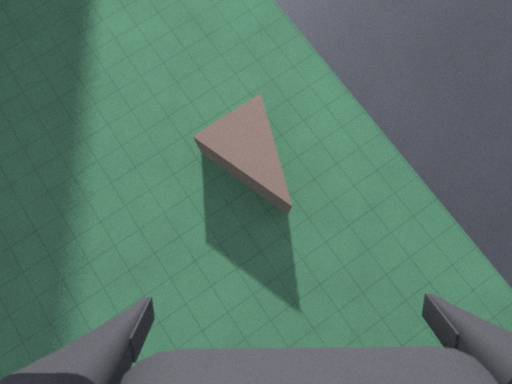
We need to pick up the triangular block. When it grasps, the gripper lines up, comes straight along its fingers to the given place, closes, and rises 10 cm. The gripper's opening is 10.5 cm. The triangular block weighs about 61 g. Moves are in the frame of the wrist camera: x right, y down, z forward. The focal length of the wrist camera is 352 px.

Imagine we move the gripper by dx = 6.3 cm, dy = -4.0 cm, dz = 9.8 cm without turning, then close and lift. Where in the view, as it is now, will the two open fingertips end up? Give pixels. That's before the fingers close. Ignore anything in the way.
[290, 199] and [448, 197]

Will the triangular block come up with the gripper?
No.

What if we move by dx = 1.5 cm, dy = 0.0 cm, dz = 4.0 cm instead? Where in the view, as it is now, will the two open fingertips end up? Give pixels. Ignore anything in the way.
[205, 281] and [415, 279]

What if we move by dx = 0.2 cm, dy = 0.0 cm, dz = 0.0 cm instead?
[157, 307] and [427, 304]
